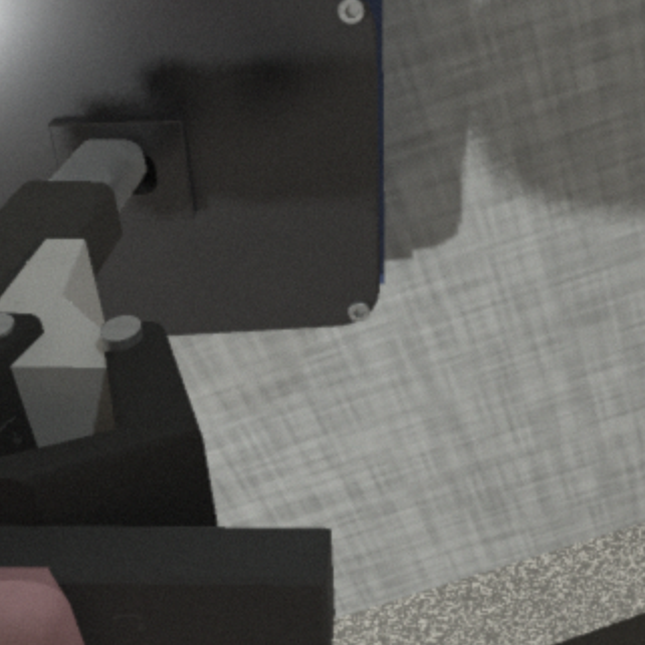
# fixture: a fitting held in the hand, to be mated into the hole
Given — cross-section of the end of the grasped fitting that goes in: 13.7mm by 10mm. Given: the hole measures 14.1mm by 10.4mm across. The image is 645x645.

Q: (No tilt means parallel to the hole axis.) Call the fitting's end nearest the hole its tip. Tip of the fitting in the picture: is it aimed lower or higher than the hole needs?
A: higher
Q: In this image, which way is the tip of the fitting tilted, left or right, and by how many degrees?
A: Right, 6 degrees
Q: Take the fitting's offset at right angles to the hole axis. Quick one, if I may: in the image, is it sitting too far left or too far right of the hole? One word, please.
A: left
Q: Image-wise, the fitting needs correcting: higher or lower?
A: Lower
